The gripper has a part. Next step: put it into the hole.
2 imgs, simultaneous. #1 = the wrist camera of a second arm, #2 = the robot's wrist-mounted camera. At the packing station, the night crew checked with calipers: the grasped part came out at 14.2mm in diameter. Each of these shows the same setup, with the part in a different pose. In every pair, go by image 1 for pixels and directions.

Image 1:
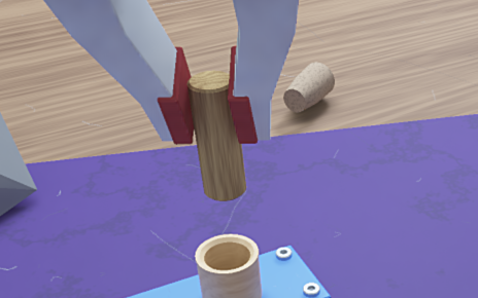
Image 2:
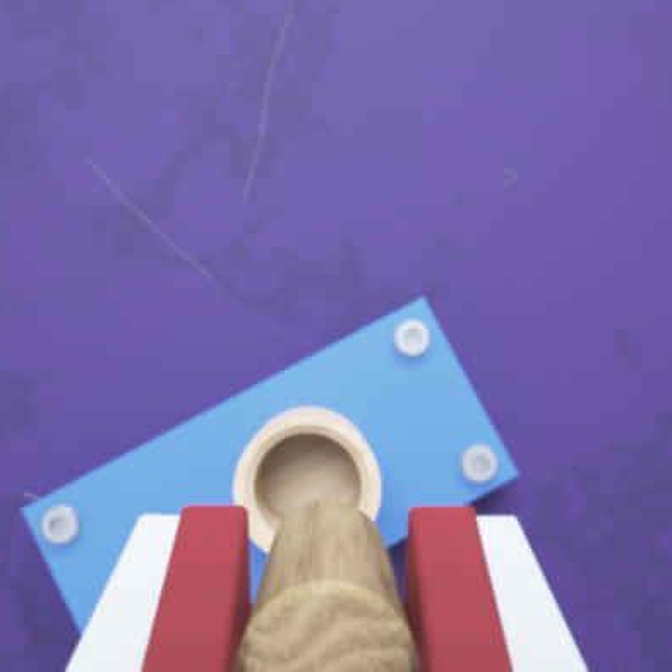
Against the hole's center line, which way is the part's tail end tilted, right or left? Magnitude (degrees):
left, 0.6°
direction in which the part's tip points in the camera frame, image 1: [0.01, 0.76, 0.65]
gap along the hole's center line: 29.9 mm

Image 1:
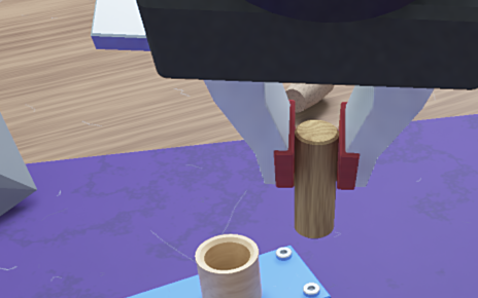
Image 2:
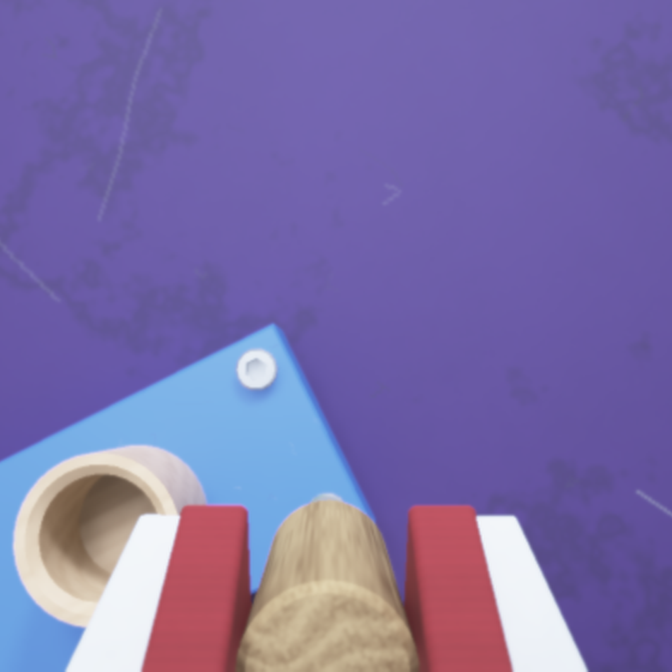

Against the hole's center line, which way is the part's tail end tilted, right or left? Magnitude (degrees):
right, 2.7°
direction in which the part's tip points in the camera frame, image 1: [-0.05, 0.73, 0.68]
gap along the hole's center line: 11.4 mm
